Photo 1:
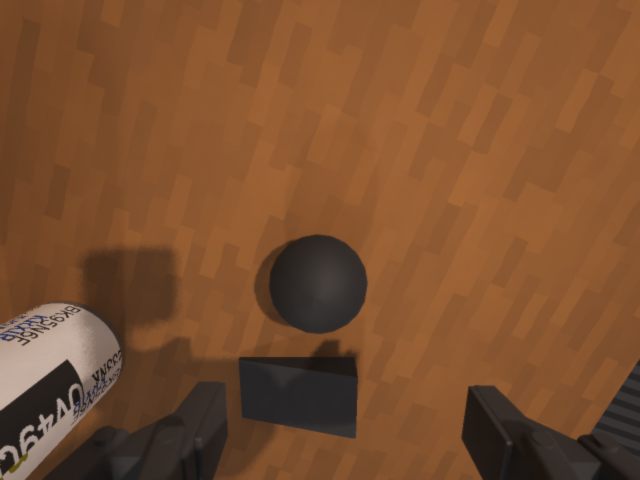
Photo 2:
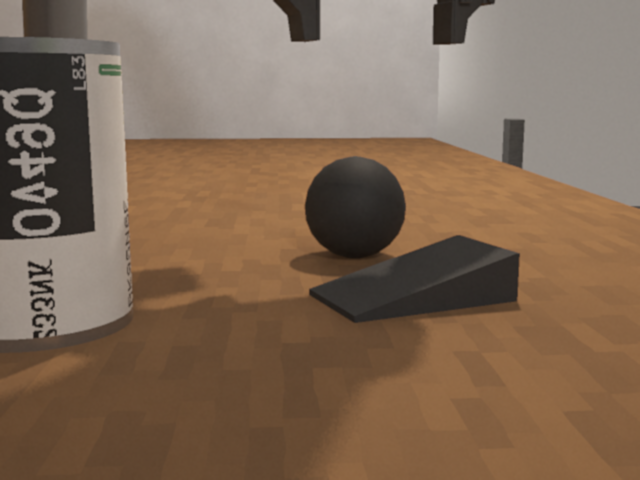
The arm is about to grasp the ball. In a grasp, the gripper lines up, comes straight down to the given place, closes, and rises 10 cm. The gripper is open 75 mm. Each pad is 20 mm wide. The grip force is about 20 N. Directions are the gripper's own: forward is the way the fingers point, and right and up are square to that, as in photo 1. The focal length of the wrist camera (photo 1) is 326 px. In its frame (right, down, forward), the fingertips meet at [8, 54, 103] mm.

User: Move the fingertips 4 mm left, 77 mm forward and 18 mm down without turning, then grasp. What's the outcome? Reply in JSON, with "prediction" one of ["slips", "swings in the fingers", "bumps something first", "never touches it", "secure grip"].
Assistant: {"prediction": "slips"}

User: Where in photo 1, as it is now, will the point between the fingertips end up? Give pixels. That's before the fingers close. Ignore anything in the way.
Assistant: [326, 336]

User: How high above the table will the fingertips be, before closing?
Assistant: 39 mm

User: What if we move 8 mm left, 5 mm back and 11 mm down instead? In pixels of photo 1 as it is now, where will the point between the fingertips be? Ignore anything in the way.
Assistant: [318, 453]

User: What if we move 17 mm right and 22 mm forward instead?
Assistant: [386, 368]

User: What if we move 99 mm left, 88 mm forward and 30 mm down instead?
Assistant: [166, 342]

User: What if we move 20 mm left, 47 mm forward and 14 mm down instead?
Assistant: [294, 361]

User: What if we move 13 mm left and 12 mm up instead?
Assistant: [306, 376]

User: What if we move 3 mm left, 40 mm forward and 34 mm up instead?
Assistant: [333, 267]

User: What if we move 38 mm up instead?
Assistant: [350, 298]

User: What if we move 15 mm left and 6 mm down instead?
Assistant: [297, 425]
